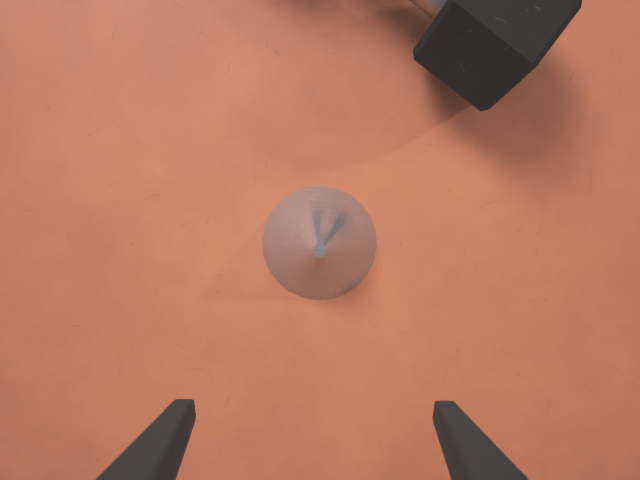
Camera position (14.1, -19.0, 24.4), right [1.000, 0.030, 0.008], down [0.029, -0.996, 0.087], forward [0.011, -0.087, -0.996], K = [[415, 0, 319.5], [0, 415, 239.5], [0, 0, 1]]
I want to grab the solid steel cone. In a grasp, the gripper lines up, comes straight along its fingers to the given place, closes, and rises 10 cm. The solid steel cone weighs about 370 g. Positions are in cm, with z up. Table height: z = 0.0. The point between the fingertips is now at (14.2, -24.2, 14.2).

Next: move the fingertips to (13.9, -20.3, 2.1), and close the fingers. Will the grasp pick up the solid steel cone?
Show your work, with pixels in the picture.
Open fingertips: (255, 227) and (369, 228)
Their height above the table: 2.1 cm
Way in: clear.
The fingers overlap it by 1.6 cm from their tips.
They meet a corner or a slope.
That's too steep for friction to hold.
Answer: No.
